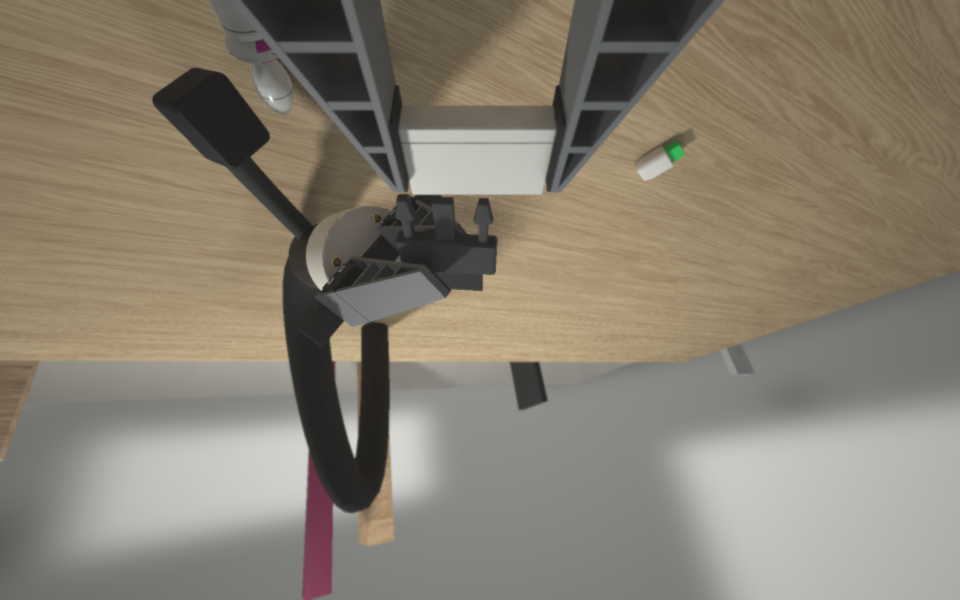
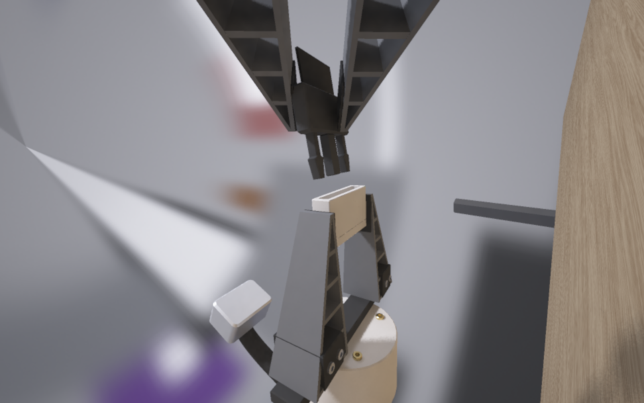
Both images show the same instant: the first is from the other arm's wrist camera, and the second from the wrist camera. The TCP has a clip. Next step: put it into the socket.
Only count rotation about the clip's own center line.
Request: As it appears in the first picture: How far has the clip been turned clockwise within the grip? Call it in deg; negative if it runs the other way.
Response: -29
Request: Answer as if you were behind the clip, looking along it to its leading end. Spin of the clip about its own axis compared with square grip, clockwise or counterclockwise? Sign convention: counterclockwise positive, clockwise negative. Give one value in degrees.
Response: -29
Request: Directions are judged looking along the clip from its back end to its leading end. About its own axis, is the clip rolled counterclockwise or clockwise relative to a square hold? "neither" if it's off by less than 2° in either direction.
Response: Clockwise
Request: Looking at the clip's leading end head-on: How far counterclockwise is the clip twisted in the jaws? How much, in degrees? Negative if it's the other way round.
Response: +29
